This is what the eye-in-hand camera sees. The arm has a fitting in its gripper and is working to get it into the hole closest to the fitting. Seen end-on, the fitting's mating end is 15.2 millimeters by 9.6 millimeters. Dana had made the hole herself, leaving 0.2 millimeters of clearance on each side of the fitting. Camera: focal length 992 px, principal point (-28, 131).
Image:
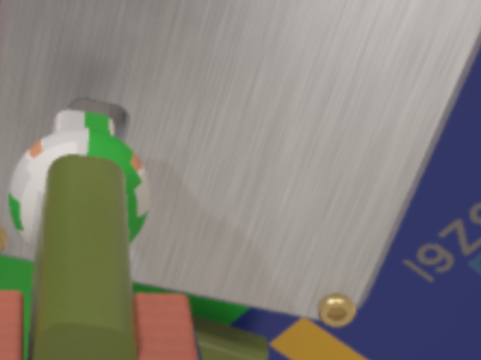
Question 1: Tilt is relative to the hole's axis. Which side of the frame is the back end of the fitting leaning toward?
Right
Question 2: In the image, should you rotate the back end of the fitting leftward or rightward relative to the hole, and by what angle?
Leftward, 3°
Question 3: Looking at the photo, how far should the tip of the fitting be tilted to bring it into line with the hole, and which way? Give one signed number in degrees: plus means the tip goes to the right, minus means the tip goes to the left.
3°
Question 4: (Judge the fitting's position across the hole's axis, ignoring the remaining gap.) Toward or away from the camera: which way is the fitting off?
Toward the camera
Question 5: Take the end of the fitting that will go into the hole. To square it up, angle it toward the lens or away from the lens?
Toward the lens
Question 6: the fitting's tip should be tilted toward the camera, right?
yes
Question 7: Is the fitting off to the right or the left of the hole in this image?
The left
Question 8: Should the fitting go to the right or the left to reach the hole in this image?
The right
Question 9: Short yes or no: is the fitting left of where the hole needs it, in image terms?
Yes
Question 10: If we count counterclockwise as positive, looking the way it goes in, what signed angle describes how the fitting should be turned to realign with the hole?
-3°
